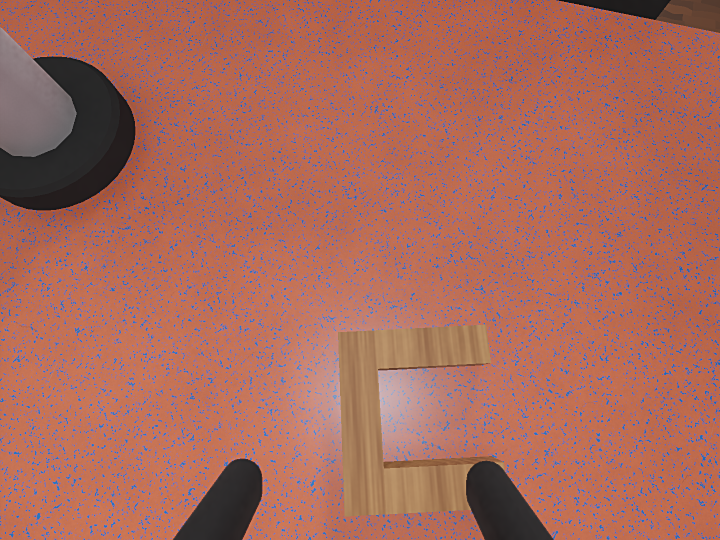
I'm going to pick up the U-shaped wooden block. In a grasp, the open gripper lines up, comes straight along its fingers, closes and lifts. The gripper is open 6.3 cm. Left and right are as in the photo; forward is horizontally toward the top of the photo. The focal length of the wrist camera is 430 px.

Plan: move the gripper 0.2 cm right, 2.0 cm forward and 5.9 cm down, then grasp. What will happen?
It's held firmly, and lifts cleanly.
